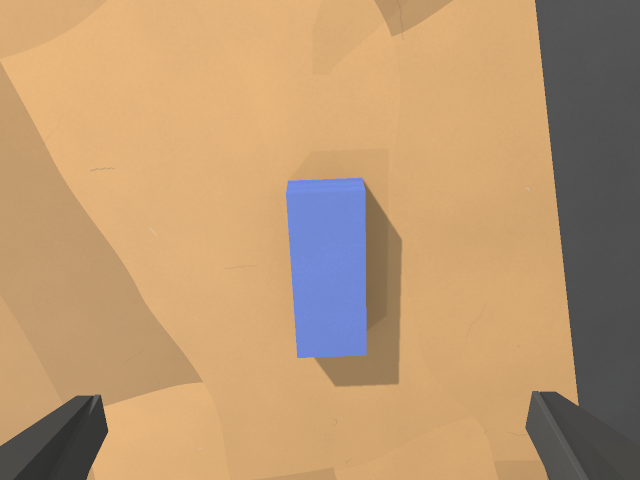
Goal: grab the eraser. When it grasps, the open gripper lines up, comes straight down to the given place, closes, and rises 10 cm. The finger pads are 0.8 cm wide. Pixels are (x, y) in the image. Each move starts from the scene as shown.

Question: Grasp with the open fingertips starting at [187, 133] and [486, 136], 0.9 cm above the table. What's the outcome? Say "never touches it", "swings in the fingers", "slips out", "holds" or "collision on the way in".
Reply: never touches it

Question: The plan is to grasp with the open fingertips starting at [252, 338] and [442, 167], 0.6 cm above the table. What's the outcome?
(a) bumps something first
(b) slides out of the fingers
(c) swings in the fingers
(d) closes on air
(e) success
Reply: e

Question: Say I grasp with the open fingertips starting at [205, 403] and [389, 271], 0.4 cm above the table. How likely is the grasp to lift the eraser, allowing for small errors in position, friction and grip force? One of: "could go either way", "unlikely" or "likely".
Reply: could go either way

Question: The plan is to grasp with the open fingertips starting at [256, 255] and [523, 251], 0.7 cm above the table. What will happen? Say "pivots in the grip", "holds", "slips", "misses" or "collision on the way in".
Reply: holds

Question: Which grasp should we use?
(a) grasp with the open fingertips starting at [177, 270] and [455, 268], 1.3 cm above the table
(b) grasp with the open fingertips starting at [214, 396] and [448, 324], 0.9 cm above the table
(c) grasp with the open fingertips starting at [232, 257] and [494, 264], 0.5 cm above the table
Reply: (c)
